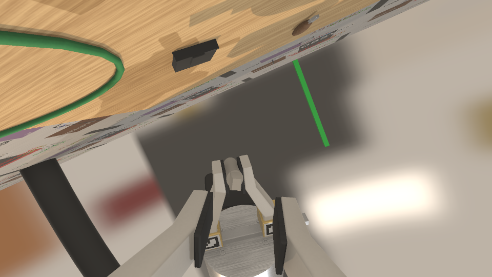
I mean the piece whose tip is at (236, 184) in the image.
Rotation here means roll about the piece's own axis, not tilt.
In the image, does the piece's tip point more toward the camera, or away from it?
Toward
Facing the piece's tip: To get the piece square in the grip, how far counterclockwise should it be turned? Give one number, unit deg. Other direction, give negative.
15
